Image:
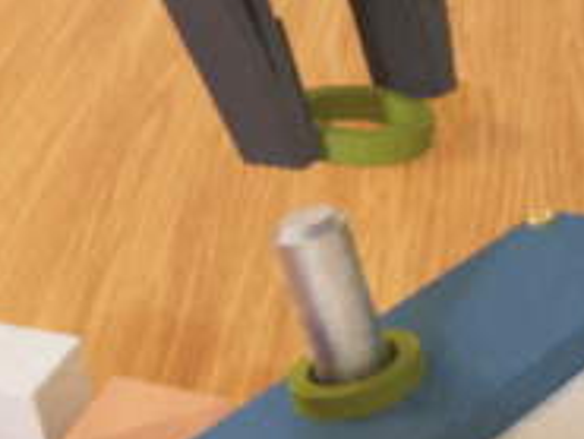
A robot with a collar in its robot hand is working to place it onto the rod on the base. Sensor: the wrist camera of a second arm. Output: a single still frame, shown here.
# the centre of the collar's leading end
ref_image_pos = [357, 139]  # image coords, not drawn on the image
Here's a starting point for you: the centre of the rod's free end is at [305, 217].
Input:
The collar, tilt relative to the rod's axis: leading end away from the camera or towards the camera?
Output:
Away
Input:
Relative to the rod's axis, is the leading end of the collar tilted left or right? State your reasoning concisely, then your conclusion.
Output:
Leading end at [357, 139]
10 mm back along its center line: [361, 75]
If it were straight, that would be at [338, 76]
The difference has a component of 21.9 px right
At about 6.77 px/mm, that's 21.9 / 6.77 = 3.2 mm
Its tail end leans asin(3.2 / 10) = 19° that way, so its leading end points left
So: Left
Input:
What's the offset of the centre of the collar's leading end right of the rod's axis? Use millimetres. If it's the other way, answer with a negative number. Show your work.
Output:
Leading end at [357, 139], rod at [305, 217]
Gap along the axis ≈ 10.7 mm
Pushed straight on, it lands at [377, 204]
Its miss has a component of 72.5 px right
Scale that way ≈ 6.44 px/mm
Offset = 72.5 / 6.44 = 11.3 mm
So: 11.3
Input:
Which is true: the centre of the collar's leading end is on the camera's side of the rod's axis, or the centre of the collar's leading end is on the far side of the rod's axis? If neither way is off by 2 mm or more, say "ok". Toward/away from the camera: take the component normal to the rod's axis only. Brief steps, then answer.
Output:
Leading end at [357, 139], rod at [305, 217]
Gap along the axis ≈ 10.7 mm
Pushed straight on, it lands at [377, 204]
Its miss has a component of 8.8 px towards the camera
Scale that way ≈ 2.03 px/mm
Offset = 8.8 / 2.03 = 4.3 mm
So: Camera's side
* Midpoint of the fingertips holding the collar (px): [352, 125]
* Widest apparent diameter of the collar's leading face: 151 px
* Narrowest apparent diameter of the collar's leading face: 54 px
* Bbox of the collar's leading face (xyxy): [282, 113, 432, 167]
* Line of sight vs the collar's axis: 69°
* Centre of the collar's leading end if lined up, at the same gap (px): [285, 154]
